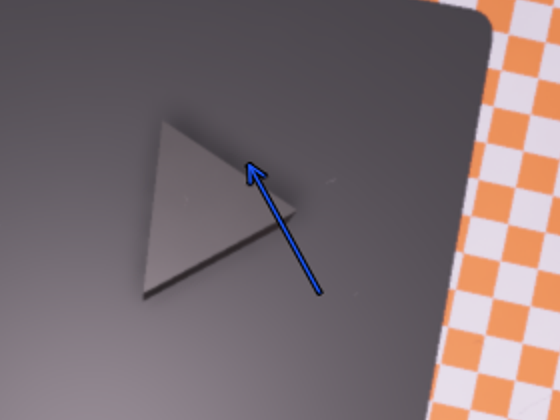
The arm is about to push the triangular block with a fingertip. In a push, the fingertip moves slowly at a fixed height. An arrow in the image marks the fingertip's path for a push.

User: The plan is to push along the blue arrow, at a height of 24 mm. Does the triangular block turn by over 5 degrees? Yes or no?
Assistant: Yes
